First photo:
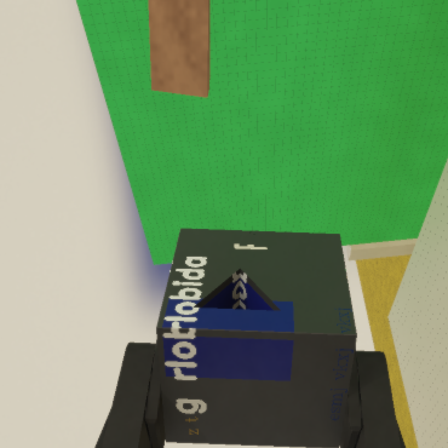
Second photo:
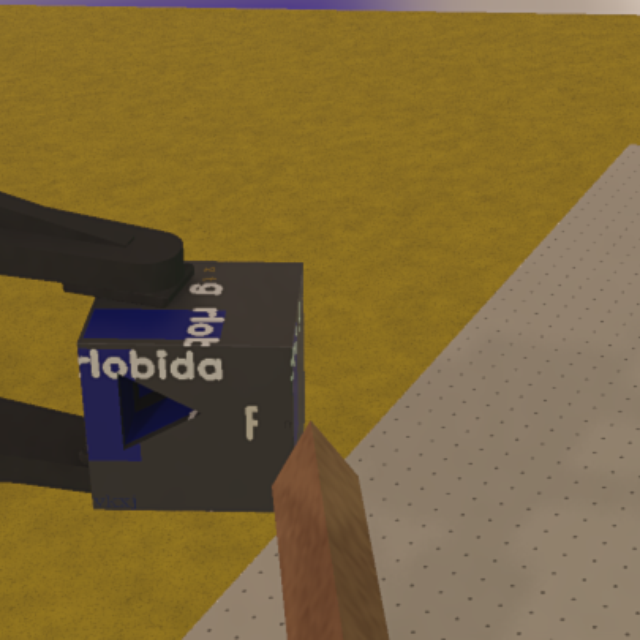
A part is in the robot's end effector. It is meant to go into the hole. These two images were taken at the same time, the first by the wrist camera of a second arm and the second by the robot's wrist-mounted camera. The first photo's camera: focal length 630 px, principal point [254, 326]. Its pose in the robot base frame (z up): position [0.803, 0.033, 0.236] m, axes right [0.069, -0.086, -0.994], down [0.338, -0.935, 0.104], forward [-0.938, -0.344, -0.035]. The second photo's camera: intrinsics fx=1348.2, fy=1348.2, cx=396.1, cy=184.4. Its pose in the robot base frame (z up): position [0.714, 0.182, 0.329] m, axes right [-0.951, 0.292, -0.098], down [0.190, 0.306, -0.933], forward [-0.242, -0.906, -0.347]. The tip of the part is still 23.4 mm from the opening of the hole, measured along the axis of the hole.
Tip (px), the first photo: [189, 91]
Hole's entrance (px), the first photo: [238, 294]
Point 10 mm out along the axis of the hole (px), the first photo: [238, 239]
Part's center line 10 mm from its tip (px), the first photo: [189, 25]
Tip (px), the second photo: [313, 461]
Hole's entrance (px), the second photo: [147, 412]
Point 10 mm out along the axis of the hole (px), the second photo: [135, 454]
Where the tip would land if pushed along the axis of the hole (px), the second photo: [323, 359]
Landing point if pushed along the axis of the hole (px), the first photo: [194, 217]
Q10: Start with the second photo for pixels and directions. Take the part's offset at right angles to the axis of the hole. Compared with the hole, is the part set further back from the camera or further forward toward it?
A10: Further forward
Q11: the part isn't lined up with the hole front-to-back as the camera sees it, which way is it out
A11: forward, toward the camera
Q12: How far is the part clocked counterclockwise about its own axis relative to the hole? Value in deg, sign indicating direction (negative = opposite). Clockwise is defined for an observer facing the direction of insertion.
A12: -27
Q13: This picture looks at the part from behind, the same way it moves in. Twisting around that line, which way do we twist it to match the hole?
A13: Counterclockwise.
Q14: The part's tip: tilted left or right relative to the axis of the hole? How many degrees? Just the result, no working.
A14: Left, 8°
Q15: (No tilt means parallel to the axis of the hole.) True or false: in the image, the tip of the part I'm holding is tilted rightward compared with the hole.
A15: False
